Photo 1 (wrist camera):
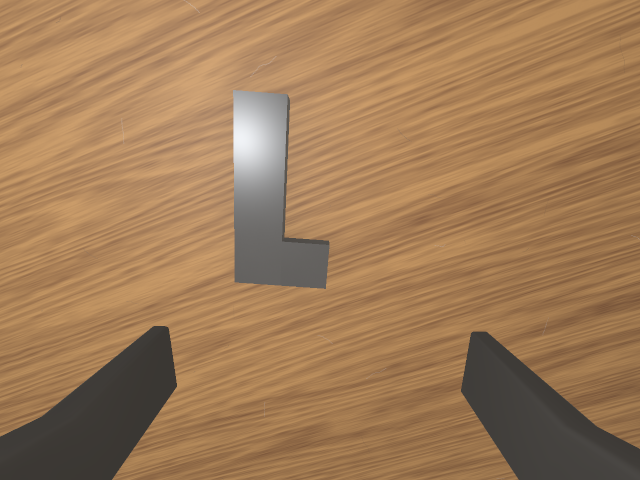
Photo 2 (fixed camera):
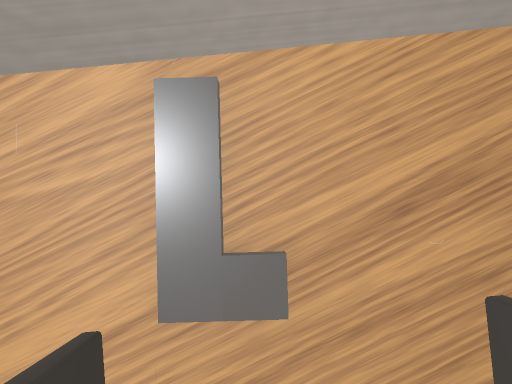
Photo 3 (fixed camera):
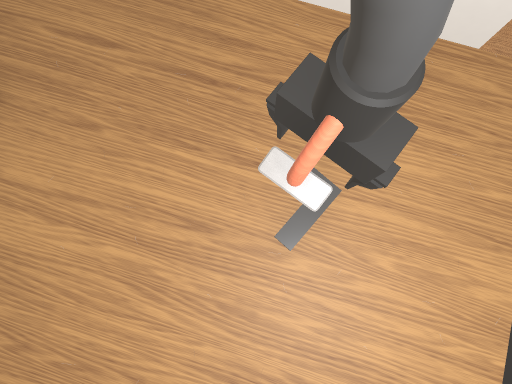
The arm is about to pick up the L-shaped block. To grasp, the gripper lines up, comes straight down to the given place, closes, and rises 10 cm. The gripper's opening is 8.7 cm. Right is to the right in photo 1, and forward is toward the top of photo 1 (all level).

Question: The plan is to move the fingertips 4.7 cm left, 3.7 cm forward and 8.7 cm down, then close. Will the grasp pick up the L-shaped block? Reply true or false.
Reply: true

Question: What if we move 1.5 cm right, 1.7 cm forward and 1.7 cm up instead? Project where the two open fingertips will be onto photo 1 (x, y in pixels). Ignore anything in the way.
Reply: (186, 346) and (590, 353)

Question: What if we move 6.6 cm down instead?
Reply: (240, 275) and (400, 278)

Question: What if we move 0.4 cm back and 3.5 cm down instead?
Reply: (219, 311) and (420, 314)
